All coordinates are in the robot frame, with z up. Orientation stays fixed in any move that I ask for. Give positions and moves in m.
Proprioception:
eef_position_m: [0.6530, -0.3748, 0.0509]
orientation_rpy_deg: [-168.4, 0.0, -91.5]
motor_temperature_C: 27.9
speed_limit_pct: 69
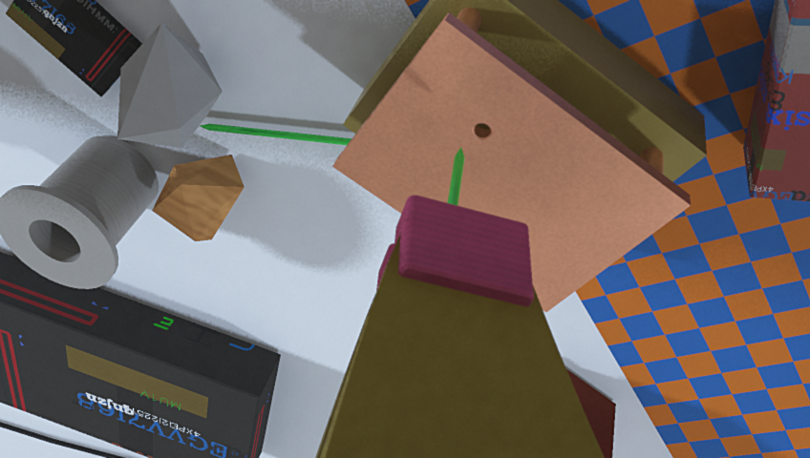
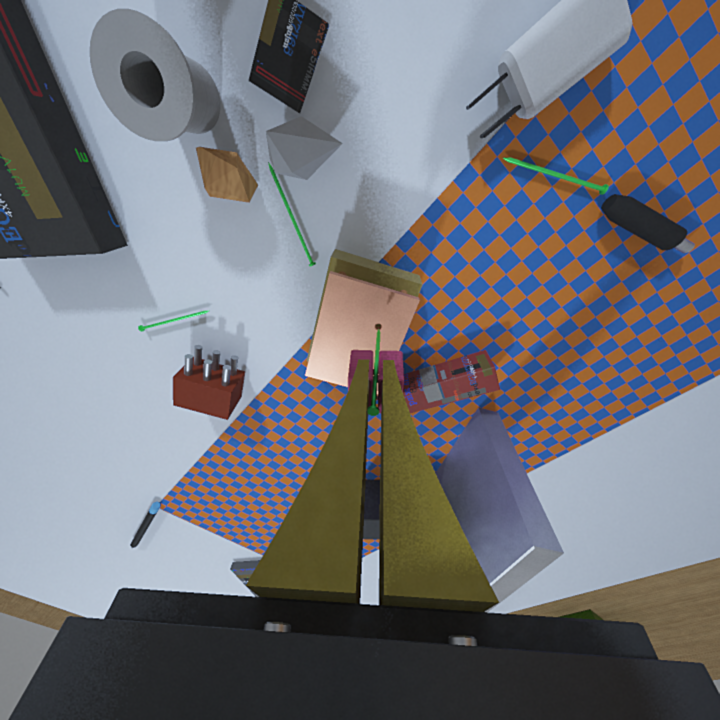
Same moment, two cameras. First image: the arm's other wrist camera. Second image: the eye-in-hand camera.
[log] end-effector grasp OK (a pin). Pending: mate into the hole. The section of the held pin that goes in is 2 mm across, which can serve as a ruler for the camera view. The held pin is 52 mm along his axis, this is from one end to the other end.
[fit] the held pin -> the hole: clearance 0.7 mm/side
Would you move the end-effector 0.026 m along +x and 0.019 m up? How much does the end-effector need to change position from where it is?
[0.0260, 0.0000, 0.0190]
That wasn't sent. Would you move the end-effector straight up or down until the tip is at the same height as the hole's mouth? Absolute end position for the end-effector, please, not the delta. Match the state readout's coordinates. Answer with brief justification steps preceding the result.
Now at [0.6530, -0.3748, 0.0509]
Move by [0.0000, 0.0000, -0.0085]
x: 0.6530 + 0.0000 = 0.6530
y: -0.3748 + 0.0000 = -0.3748
z: 0.0509 - 0.0085 = 0.0424
Final answer: [0.6530, -0.3748, 0.0424]
